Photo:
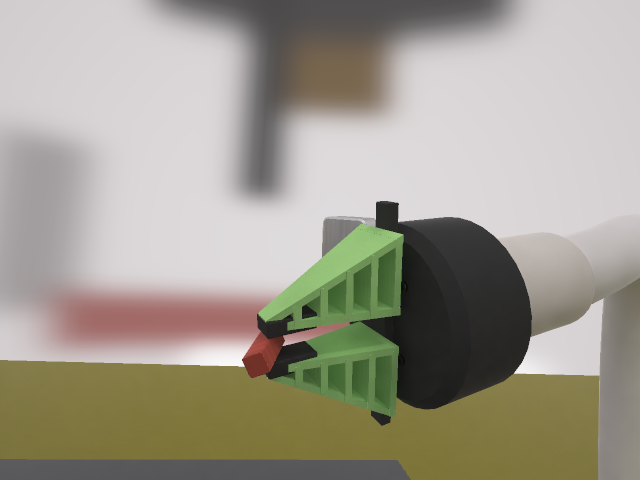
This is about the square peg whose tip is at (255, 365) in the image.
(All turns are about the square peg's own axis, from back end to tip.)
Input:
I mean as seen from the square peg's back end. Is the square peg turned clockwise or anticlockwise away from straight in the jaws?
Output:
Clockwise
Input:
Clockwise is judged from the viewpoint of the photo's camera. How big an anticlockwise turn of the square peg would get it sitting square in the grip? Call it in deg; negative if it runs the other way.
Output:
-23
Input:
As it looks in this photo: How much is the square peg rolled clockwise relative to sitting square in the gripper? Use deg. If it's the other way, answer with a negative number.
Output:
-23
